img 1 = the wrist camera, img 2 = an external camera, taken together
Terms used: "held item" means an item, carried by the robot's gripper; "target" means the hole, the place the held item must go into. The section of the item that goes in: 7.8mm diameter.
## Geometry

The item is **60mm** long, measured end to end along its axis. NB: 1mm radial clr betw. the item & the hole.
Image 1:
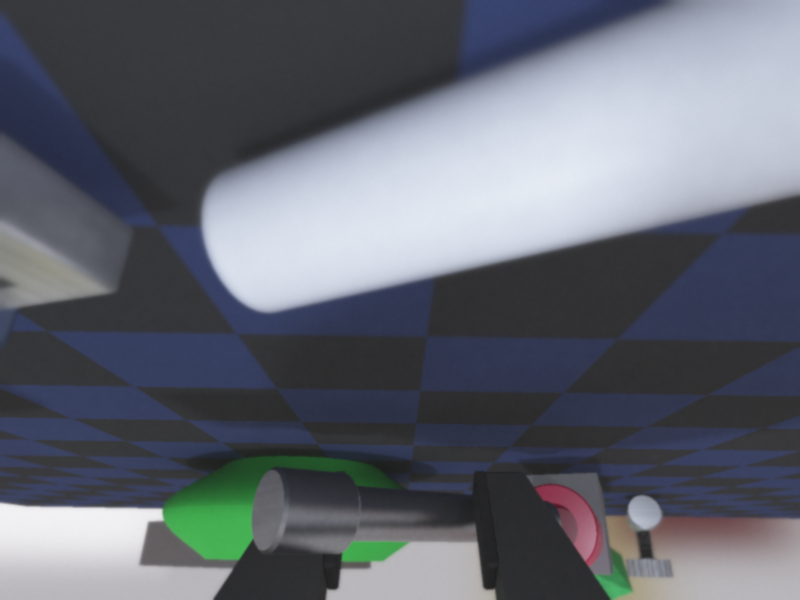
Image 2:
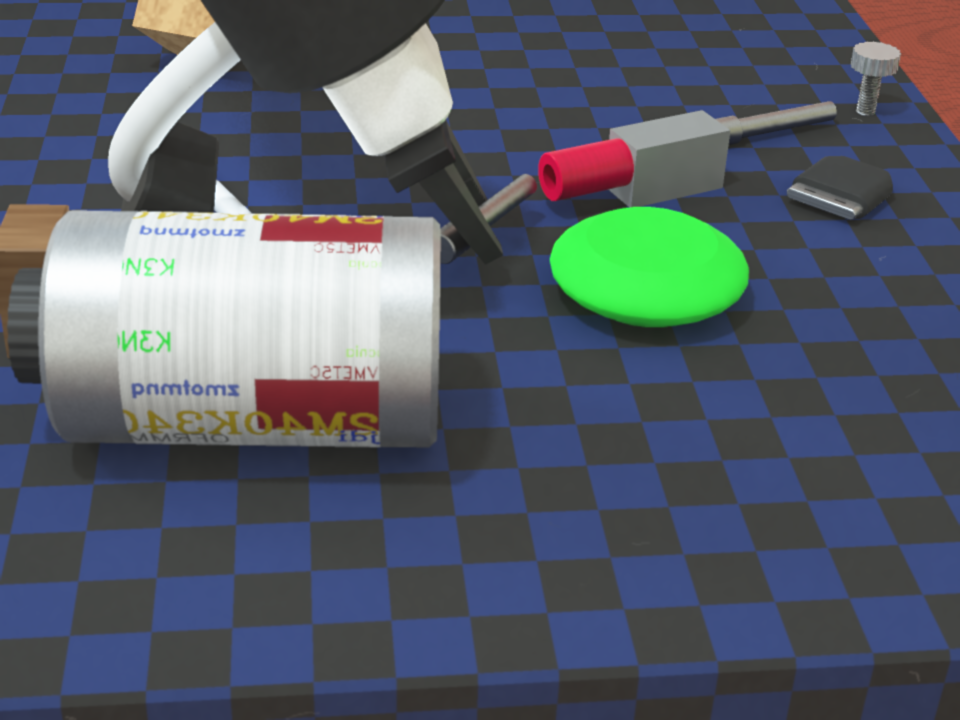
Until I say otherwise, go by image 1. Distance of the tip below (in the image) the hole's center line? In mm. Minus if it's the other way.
-0.6
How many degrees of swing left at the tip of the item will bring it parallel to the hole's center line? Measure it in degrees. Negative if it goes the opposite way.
+32
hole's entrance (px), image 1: (553, 527)
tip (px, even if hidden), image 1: (547, 521)
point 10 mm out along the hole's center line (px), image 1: (547, 524)
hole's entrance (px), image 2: (549, 177)
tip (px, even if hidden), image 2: (528, 183)
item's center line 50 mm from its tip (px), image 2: (455, 238)
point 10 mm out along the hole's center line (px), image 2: (525, 182)
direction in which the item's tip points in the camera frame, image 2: [0.52, -0.45, 0.73]
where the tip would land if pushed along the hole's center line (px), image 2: (549, 179)
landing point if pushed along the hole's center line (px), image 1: (552, 524)
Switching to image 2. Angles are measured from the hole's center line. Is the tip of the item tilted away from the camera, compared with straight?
Yes
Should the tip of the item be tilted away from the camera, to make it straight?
No
